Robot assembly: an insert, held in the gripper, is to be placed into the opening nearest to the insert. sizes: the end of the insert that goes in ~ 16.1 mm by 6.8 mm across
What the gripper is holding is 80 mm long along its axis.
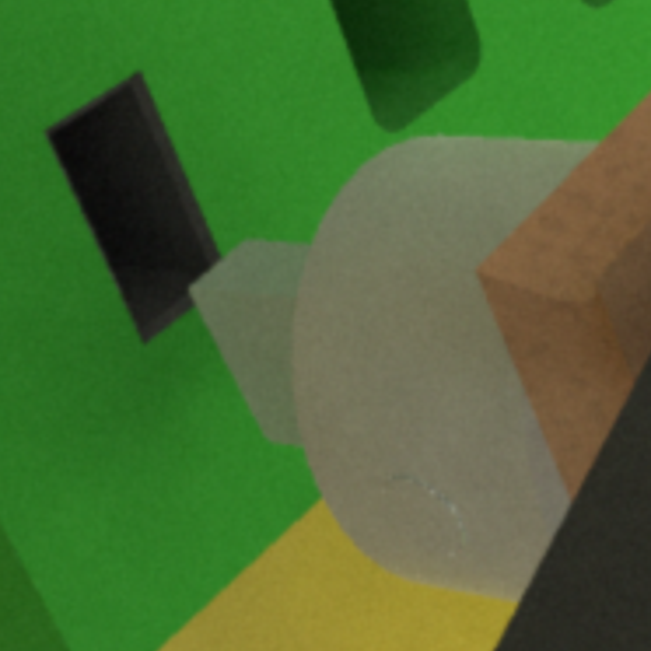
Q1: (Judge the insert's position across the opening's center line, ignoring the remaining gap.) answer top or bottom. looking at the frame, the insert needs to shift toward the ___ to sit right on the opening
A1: top
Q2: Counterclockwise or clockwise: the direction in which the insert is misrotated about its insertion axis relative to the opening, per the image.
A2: counterclockwise
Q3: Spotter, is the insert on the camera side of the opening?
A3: No
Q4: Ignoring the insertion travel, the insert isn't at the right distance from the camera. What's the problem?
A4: It's too far from the camera.
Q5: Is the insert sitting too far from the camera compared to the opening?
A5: Yes
